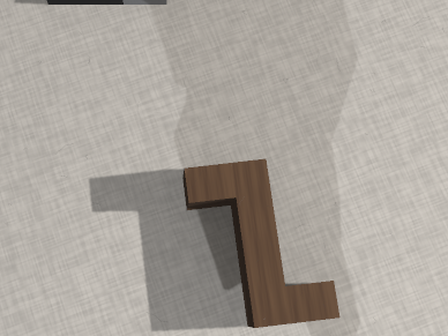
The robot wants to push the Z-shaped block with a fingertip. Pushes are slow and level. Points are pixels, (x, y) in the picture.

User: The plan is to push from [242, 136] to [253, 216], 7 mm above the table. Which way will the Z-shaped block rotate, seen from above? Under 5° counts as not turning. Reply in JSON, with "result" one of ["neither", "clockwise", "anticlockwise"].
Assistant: {"result": "neither"}
